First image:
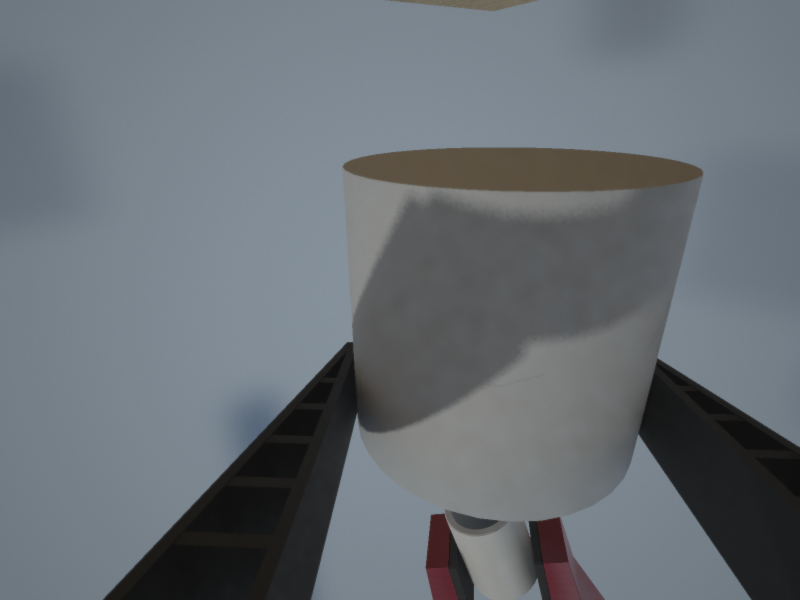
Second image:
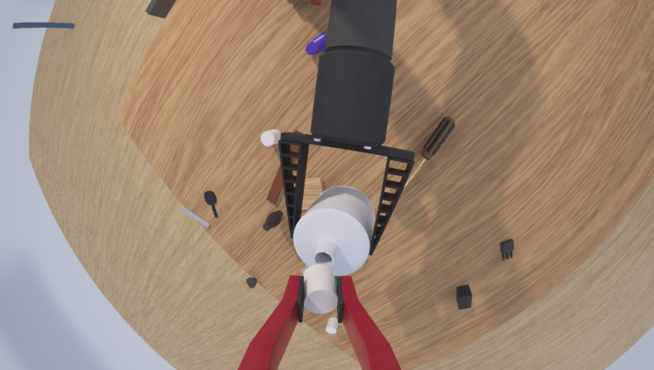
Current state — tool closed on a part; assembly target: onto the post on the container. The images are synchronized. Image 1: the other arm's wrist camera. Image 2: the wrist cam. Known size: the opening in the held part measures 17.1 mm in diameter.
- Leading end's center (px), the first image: x=479, y=503
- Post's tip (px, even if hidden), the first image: x=482, y=479
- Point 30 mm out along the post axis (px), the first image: x=476, y=558
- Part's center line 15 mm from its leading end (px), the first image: x=493, y=540
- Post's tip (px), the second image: x=323, y=259
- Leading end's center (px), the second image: x=318, y=275
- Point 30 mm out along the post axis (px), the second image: x=311, y=285
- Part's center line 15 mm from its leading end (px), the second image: x=320, y=290
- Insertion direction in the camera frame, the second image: [0.25, -0.31, 0.92]
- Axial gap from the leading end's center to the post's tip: 13.6 mm
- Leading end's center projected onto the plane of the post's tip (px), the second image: x=323, y=265
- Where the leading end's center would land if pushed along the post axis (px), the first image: x=482, y=466

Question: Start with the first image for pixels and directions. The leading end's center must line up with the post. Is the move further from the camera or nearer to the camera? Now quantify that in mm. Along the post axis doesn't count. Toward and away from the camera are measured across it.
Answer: 4.7 mm nearer

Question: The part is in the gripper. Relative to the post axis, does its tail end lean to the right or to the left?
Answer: Right

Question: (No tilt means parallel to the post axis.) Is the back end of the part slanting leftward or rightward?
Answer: It slants rightward.

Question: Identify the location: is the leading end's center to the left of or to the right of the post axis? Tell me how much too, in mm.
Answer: 0.3 mm left
